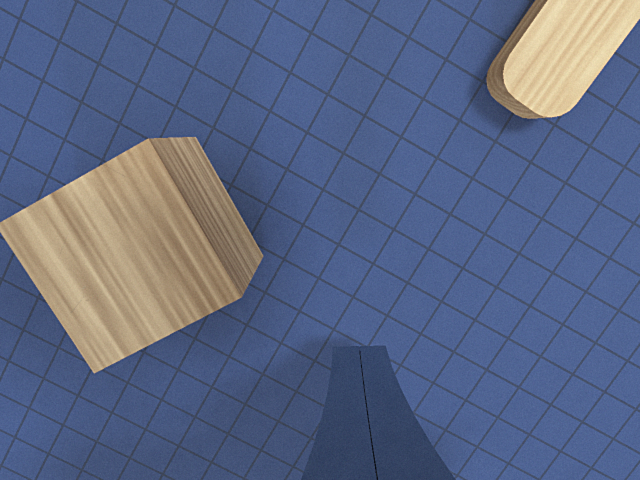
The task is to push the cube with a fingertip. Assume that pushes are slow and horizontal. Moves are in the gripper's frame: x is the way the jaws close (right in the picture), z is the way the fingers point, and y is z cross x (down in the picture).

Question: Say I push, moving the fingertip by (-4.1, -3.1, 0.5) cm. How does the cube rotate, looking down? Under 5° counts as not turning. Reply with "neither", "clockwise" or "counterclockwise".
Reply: counterclockwise
